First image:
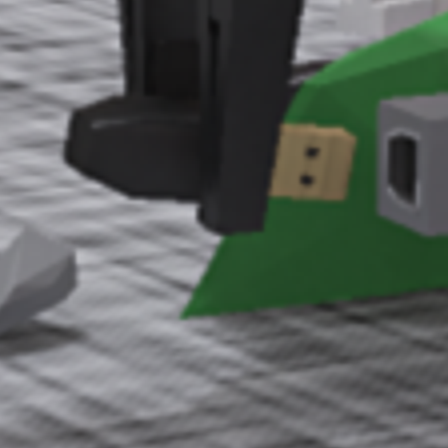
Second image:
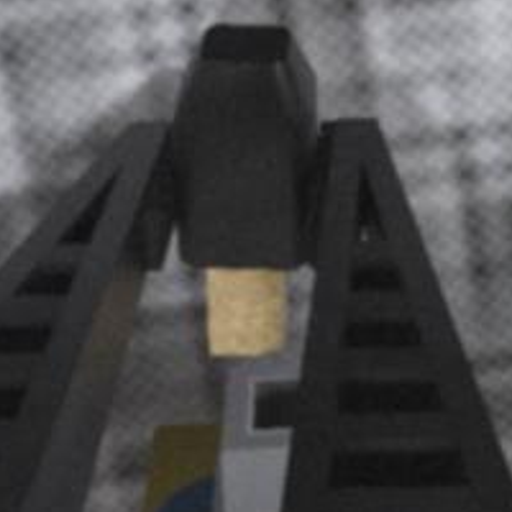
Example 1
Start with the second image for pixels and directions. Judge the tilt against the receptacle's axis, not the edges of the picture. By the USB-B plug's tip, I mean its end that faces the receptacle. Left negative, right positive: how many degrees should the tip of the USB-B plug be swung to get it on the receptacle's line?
2°

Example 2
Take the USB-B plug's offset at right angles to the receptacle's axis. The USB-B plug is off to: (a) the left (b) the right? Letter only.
a

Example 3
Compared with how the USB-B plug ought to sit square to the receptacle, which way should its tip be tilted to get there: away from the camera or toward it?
Toward it

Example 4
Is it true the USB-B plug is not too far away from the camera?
Yes

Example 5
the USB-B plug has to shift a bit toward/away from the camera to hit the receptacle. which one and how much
away, 2.3 mm
